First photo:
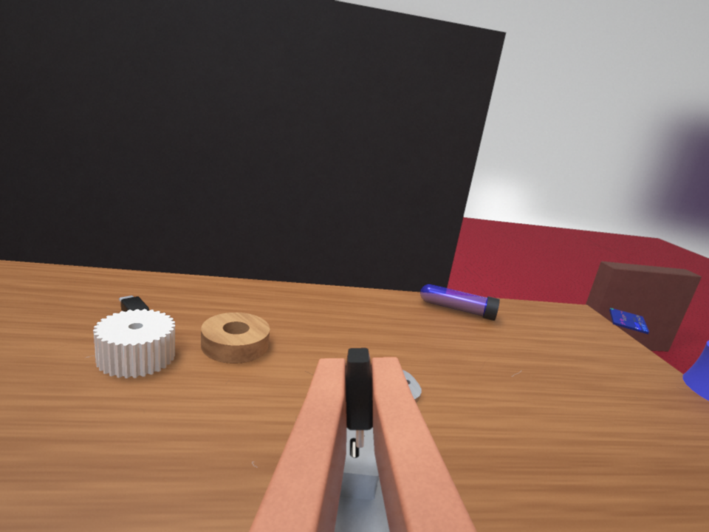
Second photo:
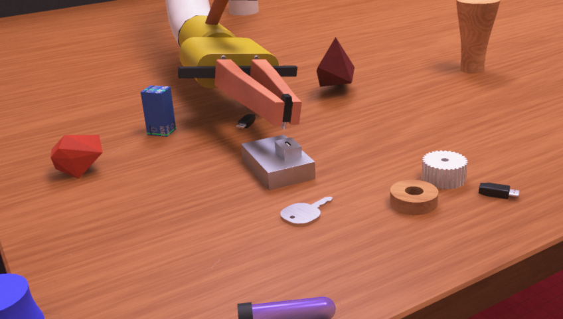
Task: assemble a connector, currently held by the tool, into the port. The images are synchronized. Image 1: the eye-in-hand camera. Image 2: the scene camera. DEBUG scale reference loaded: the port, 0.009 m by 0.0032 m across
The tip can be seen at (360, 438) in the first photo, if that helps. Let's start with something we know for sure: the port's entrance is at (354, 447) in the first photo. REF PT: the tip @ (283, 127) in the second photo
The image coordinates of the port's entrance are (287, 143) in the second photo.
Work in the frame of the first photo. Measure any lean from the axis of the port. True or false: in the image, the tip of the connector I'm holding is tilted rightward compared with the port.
True

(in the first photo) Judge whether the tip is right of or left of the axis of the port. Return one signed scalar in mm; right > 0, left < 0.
+1.2

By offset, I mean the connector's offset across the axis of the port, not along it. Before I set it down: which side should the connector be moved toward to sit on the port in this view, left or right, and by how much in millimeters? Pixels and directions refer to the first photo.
Left, 1.2 millimeters

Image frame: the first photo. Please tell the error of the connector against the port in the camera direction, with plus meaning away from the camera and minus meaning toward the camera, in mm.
-8.2 mm
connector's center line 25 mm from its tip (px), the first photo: (358, 366)
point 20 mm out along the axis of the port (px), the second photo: (286, 121)
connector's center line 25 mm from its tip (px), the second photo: (286, 99)
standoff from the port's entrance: 11.1 mm
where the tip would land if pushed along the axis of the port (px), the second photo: (283, 140)
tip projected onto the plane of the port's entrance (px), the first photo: (354, 467)

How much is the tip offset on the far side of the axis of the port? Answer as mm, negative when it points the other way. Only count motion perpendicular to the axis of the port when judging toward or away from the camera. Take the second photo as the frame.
+7.6

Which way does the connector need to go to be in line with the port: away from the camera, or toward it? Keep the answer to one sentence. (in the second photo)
It needs to go toward the camera.
